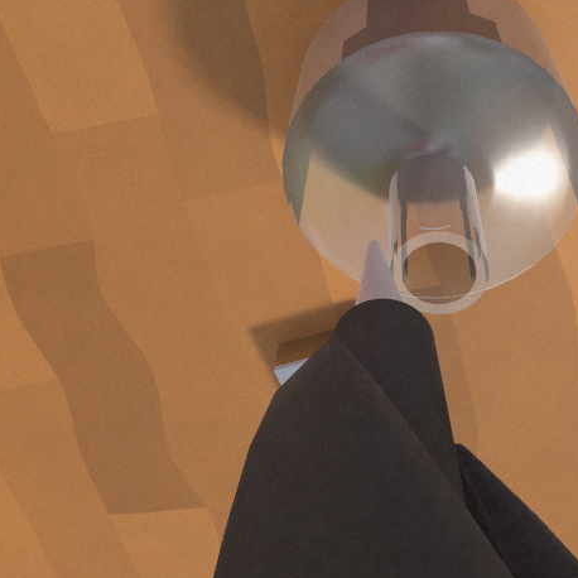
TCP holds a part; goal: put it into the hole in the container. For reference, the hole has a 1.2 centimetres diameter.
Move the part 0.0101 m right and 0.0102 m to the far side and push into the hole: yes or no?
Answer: No. Swing the part's rear end 3° left and 5° to the far side, pivoting on its tip. Then make that move, and guide it straight in.
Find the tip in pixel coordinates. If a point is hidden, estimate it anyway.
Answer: [373, 245]
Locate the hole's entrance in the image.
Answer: [438, 273]
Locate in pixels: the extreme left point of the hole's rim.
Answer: [401, 274]
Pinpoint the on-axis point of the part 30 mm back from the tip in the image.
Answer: [382, 343]
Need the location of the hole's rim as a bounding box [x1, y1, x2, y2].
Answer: [401, 242, 476, 304]
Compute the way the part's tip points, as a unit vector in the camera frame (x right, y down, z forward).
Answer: [0.14, -0.36, 0.92]
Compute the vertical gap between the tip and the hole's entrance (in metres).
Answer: 0.0080 m
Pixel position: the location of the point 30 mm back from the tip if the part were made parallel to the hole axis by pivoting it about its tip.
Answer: [370, 360]
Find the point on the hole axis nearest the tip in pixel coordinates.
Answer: [441, 300]
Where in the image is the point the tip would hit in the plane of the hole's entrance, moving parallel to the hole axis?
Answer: [374, 220]
